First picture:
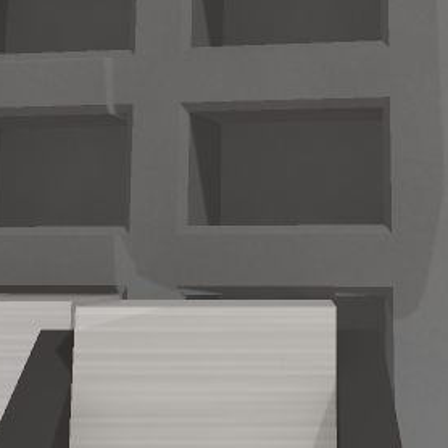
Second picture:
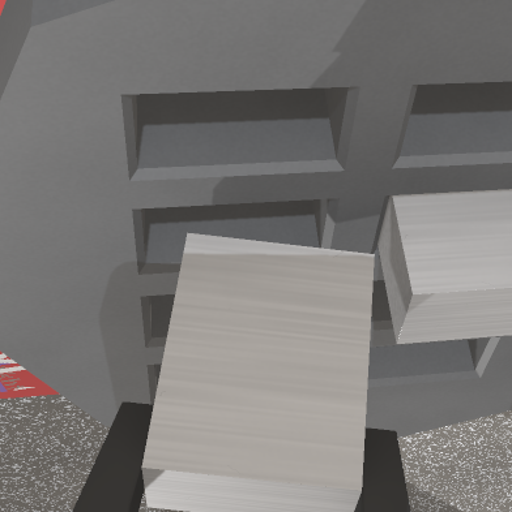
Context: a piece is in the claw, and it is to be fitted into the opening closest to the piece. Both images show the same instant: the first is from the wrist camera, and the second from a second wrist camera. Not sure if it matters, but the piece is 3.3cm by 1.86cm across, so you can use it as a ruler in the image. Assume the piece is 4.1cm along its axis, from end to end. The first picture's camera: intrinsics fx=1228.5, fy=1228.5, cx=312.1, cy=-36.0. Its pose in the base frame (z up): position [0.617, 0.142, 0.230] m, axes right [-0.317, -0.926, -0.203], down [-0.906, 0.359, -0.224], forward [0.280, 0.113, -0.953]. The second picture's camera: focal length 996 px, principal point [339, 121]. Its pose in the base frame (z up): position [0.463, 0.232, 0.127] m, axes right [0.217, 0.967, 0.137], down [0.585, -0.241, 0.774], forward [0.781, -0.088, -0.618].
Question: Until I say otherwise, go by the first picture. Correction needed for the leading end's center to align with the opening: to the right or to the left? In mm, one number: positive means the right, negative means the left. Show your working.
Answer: Leading end at [226, 360], opening at [281, 357]
Gap along the axis ≈ 7.5 mm
Pushed straight in, it lands at [239, 356]
Its miss has a component of 42.6 px to the left
Scale that way ≈ 5.96 px/mm
Offset = 42.6 / 5.96 = 7.1 mm
So: 7.1
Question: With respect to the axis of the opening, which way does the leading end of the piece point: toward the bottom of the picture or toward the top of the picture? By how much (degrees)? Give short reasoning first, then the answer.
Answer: Leading end at [226, 360]
30 mm back along its center line: [211, 376]
If it were straight, that would be at [166, 379]
The difference has a component of 3.5 px toward the top of the picture
At about 7.84 px/mm, that's 3.5 / 7.84 = 0.4 mm
Its tail end leans asin(0.4 / 30) = 1° that way, so its leading end points toward the bottom of the picture
So: down, 1°
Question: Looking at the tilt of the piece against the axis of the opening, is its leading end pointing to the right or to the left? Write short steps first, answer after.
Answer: Leading end at [226, 360]
30 mm back along its center line: [211, 376]
If it were straight, that would be at [166, 379]
The difference has a component of 43.6 px to the right
At about 7.16 px/mm, that's 43.6 / 7.16 = 6.1 mm
Its tail end leans asin(6.1 / 30) = 12° that way, so its leading end points to the left
So: left
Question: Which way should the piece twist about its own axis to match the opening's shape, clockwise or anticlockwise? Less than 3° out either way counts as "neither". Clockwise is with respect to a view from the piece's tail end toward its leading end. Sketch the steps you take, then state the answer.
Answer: Across its leading end, its midline runs from [225, 423] to [227, 299]
Matched to the opening, that would run from [225, 423] to [227, 299]
So it's rolled about 0°
So: neither
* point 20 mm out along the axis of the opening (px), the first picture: [250, 368]
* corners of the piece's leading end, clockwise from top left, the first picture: [124, 299], [331, 299], [331, 423], [119, 423]
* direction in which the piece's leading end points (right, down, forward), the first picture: [0.00, 0.24, 0.97]
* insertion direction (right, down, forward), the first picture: [0.20, 0.22, 0.95]
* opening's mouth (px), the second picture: [236, 237]
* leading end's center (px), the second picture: [278, 270]
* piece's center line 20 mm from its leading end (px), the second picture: [265, 372]
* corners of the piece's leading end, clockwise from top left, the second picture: [187, 232], [374, 254], [361, 304], [188, 284]
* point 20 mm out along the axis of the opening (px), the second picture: [244, 334]
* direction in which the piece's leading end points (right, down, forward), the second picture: [0.07, -0.78, 0.63]
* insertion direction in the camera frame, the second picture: [-0.14, -0.77, 0.62]
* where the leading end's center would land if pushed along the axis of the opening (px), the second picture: [274, 235]
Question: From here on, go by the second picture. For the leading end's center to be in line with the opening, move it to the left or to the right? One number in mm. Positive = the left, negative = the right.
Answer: 7.1
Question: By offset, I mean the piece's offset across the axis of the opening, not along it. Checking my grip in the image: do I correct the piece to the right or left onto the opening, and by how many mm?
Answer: Left, 7.1 mm
